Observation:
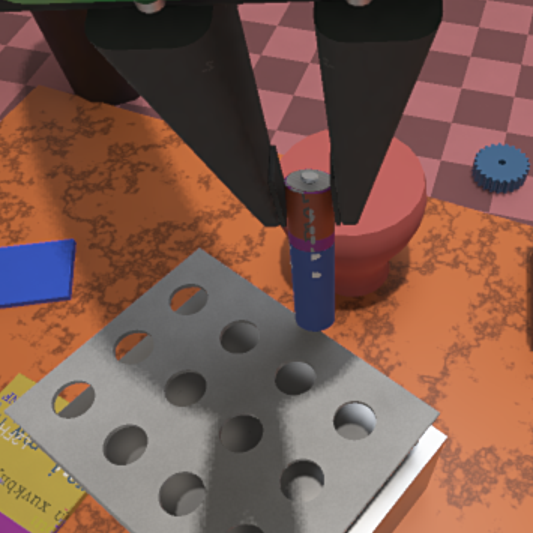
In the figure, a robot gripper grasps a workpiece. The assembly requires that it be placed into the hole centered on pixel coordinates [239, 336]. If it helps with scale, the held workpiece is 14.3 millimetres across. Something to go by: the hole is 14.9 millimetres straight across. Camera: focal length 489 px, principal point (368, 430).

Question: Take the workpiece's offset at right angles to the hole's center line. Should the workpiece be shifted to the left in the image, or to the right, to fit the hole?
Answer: It should be shifted to the left.

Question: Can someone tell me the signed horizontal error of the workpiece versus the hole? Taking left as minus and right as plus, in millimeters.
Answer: +28.2 mm

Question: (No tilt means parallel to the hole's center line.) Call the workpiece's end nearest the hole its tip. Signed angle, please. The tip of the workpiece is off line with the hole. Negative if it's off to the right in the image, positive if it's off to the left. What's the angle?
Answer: 7°

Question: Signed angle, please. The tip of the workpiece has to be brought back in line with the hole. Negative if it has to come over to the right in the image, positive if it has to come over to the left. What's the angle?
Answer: -7°

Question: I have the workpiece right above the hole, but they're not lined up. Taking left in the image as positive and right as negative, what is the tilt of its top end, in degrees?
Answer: -7°

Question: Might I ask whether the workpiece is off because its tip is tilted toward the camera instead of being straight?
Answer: Yes

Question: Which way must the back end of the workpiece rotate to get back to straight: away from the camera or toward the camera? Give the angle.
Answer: Toward the camera, 13°

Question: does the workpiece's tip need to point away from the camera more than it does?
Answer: yes
